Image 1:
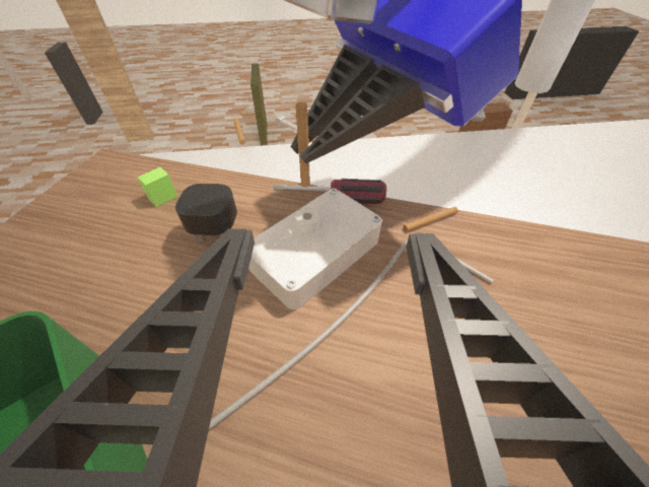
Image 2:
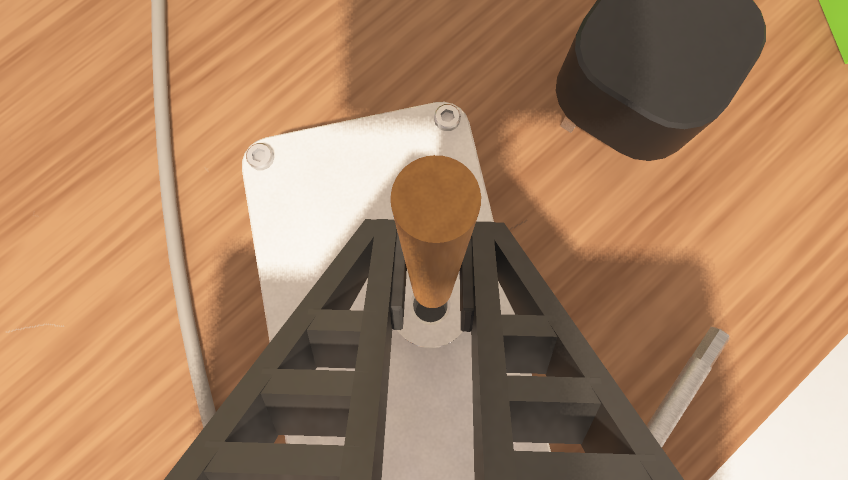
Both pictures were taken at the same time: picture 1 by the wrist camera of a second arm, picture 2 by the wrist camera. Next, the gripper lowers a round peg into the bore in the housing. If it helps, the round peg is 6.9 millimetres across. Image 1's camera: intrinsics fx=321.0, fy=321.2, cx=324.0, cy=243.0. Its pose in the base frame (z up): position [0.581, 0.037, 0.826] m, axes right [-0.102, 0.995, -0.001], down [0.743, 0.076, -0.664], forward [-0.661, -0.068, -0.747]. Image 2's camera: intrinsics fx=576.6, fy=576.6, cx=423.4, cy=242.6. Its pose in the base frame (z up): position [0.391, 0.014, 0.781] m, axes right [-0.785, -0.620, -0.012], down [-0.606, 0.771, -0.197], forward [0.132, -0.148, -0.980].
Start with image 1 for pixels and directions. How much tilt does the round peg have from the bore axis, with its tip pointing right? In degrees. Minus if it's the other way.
0
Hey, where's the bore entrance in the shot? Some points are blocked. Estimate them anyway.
[307, 215]
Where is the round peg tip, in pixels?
[305, 184]
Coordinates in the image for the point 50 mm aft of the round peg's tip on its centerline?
[302, 117]
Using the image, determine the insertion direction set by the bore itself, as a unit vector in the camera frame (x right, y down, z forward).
[0.00, 0.66, 0.75]
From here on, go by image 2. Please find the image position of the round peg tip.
[432, 288]
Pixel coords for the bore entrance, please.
[430, 304]
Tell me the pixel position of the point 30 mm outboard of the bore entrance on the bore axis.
[430, 288]
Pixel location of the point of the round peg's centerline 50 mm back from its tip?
[434, 222]
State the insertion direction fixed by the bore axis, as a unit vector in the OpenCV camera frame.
[0.01, 0.20, 0.98]
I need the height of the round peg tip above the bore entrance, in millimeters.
30.7 mm
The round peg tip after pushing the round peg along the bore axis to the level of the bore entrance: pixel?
[432, 304]
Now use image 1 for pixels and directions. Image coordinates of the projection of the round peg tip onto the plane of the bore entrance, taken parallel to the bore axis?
[307, 215]
